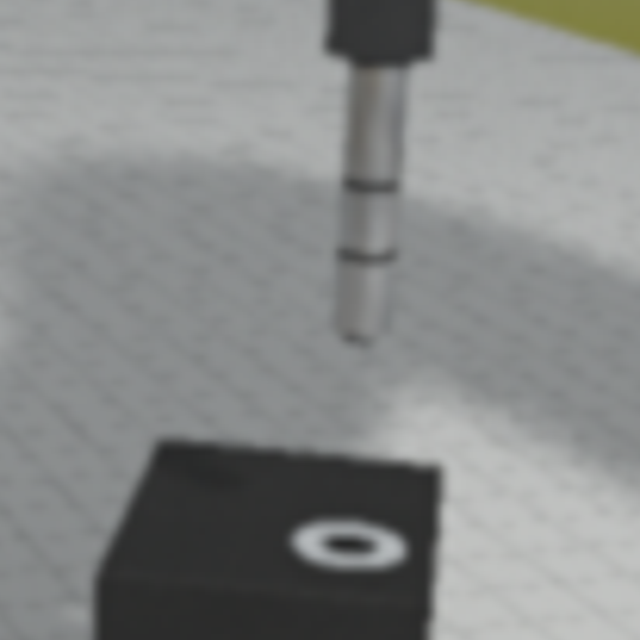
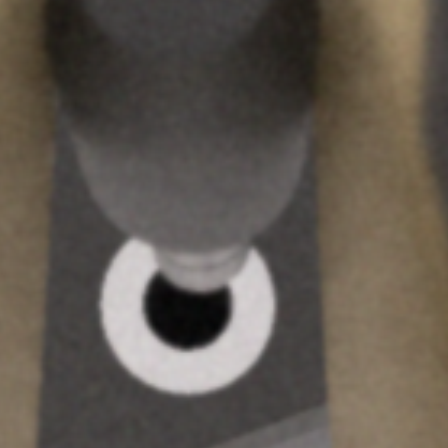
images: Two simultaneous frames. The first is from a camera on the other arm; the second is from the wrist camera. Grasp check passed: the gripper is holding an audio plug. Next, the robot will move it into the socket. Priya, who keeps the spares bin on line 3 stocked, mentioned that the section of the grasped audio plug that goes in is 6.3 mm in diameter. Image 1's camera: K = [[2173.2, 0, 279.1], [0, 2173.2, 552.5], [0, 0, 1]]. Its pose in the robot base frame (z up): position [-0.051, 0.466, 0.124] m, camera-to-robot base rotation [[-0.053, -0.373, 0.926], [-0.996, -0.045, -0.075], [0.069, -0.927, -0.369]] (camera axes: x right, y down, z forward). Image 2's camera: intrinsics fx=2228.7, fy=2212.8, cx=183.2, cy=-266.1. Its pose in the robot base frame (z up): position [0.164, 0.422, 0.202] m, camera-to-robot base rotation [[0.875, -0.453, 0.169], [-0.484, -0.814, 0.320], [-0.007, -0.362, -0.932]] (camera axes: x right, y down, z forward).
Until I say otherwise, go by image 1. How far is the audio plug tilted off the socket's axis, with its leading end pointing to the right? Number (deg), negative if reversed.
1.4
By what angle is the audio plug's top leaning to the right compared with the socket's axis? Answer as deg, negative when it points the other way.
-1.4
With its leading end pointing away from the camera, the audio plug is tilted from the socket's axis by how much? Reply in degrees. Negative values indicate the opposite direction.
0.4
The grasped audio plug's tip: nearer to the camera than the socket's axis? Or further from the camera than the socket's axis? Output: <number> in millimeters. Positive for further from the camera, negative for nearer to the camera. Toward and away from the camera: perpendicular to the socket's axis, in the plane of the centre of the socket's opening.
1
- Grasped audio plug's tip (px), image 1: (361, 337)
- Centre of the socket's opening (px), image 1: (349, 545)
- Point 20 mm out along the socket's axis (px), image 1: (364, 372)
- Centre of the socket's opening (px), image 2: (187, 304)
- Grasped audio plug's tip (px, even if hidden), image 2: (201, 241)
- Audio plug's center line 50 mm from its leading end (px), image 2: (183, 42)
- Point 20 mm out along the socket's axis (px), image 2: (186, 266)
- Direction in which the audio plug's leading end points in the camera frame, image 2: [0.02, 0.38, 0.92]
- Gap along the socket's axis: 23 mm
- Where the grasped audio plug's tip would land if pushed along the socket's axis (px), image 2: (201, 289)
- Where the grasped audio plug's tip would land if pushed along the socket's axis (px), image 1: (344, 540)
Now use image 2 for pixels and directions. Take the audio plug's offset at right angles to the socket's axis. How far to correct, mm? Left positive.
1 mm
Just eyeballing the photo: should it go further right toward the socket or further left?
It should go further left.
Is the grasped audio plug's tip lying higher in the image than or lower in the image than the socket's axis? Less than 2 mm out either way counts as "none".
none
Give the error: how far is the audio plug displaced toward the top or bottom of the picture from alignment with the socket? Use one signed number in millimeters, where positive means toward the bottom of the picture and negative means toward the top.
-1 mm
